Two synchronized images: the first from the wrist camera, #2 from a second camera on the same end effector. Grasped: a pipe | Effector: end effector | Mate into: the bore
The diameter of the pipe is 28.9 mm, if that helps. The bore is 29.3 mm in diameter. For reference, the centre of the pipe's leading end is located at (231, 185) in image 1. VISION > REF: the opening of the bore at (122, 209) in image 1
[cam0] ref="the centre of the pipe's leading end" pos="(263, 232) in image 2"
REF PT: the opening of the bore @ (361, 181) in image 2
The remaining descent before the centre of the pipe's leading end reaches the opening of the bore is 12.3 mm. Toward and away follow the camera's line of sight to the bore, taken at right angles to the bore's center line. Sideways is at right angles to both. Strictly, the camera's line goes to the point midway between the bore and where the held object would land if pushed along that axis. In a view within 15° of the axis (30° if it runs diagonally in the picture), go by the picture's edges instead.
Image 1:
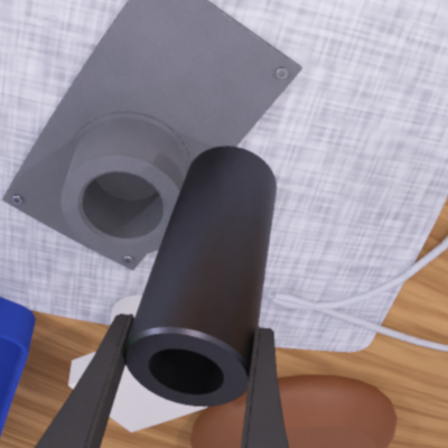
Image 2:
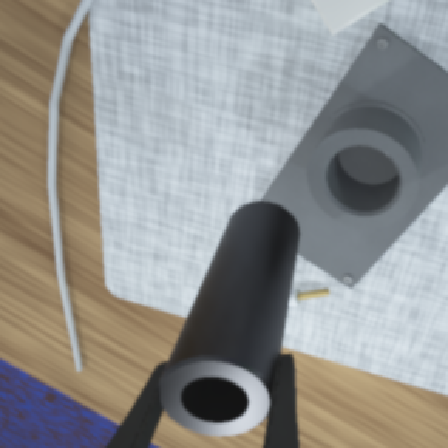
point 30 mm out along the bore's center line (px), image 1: (113, 268)
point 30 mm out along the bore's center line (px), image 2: (346, 223)
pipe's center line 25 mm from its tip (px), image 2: (251, 273)
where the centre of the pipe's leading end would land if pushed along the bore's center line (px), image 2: (274, 216)
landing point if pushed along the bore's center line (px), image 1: (229, 163)
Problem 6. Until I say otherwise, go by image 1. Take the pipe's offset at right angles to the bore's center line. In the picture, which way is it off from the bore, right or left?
right
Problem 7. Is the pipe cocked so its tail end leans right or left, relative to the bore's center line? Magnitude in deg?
left, 11 degrees
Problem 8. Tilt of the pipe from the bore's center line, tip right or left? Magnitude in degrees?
right, 11 degrees
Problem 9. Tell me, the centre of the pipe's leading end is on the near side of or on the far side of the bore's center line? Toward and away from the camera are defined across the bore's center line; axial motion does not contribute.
near side
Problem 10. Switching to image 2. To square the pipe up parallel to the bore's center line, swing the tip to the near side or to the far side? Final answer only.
near side
